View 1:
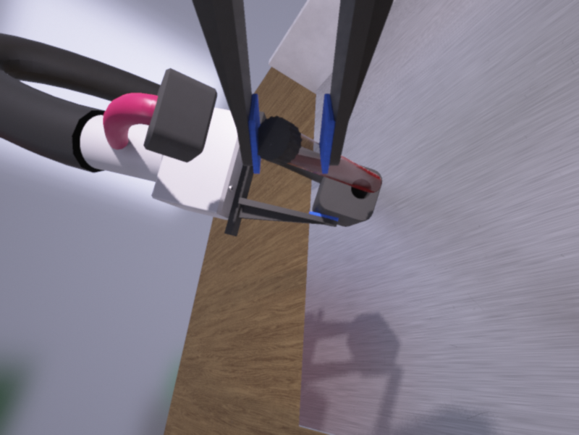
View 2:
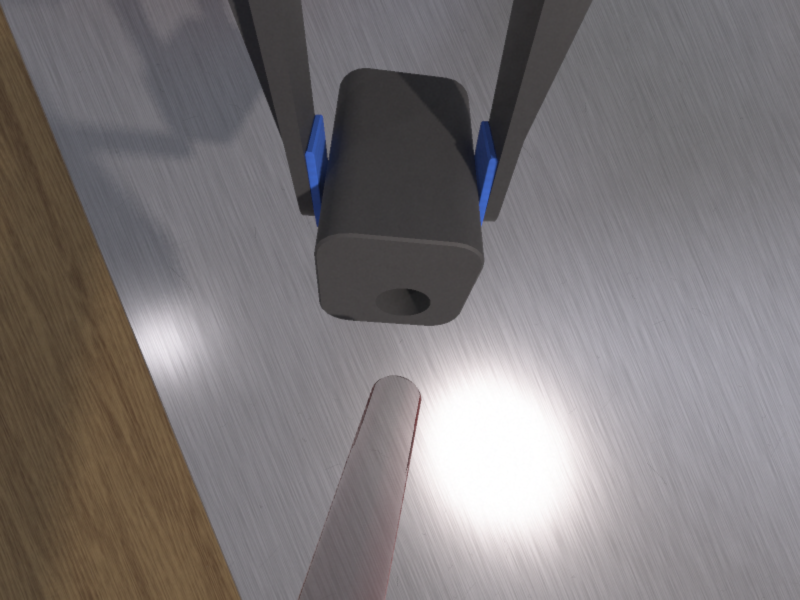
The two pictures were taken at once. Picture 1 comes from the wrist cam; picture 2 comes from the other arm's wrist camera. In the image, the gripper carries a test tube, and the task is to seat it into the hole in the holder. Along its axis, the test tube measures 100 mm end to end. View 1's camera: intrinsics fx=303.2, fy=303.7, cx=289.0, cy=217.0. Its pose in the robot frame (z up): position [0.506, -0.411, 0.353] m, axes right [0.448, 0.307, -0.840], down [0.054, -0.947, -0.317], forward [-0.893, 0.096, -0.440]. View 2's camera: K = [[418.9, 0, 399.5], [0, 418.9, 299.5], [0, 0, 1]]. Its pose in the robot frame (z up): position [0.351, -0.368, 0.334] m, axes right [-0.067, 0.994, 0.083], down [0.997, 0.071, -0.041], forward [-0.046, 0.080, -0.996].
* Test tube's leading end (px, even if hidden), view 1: (372, 183)
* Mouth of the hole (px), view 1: (361, 188)
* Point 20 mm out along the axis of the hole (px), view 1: (369, 182)
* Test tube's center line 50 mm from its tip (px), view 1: (337, 167)
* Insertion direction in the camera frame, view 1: [-0.01, 0.10, 1.00]
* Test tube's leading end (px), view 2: (396, 393)
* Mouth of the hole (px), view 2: (402, 302)
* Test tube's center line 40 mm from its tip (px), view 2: (347, 579)
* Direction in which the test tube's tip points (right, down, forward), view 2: [0.16, -0.45, 0.88]
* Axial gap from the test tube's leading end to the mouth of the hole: 23 mm
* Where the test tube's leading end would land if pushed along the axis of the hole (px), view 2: (399, 305)
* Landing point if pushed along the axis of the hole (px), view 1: (362, 190)
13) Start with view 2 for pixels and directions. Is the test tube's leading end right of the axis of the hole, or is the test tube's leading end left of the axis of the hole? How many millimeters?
Left, 1 mm
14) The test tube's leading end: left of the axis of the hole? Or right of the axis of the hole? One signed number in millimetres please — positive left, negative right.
1
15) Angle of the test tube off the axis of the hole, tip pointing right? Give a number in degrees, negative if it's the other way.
8.7
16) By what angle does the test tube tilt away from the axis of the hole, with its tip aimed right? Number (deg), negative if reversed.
8.7
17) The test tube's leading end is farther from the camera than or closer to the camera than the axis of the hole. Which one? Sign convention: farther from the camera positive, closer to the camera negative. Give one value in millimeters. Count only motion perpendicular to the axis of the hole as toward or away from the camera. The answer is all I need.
1
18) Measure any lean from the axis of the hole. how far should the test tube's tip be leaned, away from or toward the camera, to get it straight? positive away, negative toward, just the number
-32.8°
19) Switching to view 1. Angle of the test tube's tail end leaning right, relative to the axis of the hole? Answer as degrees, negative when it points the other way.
-33.8
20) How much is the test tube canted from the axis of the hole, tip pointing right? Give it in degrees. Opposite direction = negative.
33.8
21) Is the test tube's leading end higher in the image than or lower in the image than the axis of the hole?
Lower
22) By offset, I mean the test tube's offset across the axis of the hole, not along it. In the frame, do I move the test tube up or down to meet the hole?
up
